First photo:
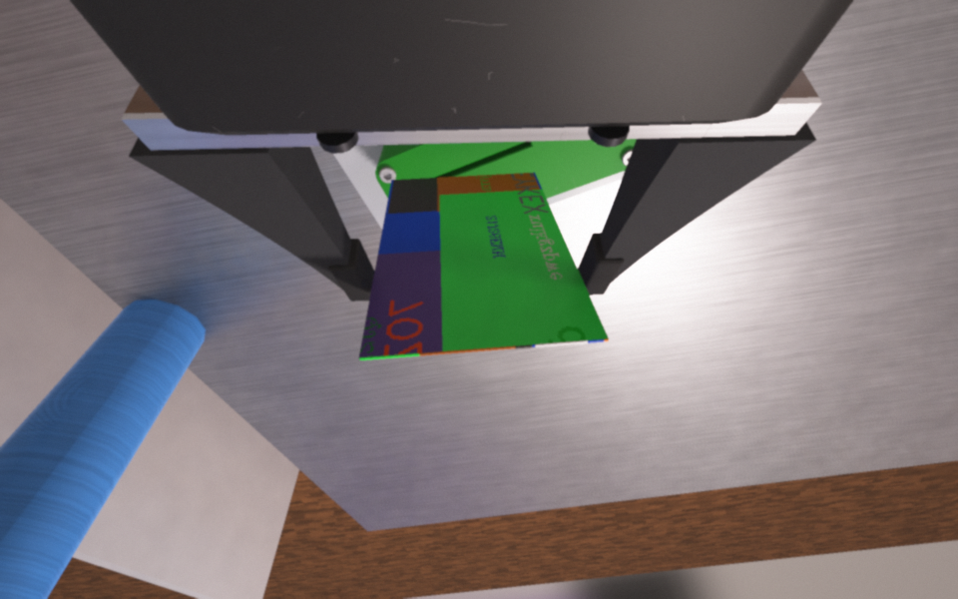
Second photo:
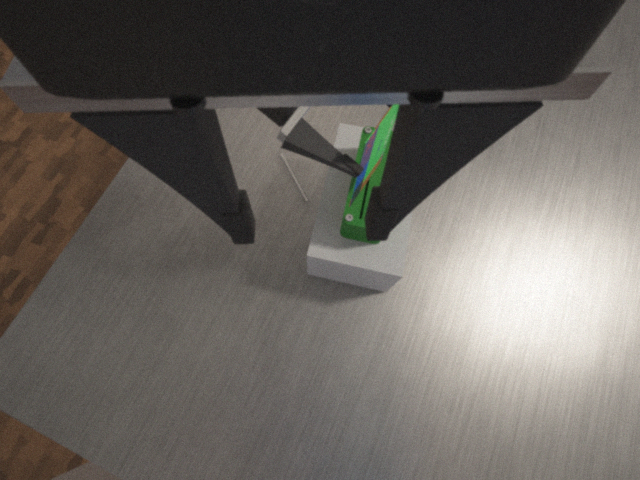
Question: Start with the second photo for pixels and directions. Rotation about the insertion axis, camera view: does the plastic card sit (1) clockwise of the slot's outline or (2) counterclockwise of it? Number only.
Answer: 1
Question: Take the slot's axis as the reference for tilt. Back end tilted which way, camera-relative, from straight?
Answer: Away from the camera.
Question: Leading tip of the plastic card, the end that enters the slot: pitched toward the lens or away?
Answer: Toward the lens
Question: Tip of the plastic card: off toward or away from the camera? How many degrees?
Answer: Toward, 2°
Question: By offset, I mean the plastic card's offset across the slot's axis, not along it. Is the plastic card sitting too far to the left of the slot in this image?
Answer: Yes
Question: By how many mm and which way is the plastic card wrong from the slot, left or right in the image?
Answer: 2.4 mm left
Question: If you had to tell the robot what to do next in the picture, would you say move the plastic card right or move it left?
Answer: I'd say move it right.
